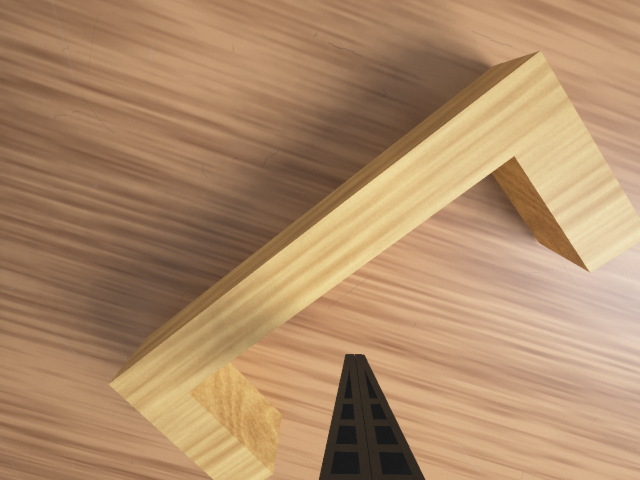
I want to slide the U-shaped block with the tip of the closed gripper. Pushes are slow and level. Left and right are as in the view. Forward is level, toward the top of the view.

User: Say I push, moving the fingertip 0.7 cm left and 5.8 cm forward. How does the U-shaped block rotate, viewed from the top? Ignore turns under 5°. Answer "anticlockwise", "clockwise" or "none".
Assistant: none
